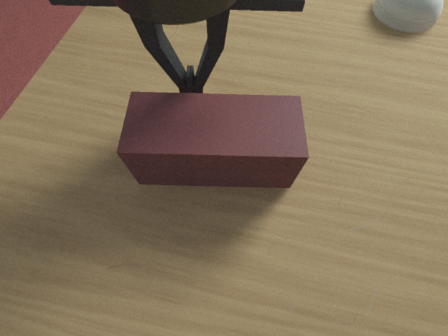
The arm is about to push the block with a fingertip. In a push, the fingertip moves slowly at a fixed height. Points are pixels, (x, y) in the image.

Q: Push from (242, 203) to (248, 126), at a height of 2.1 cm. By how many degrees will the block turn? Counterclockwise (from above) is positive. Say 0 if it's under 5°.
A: 36
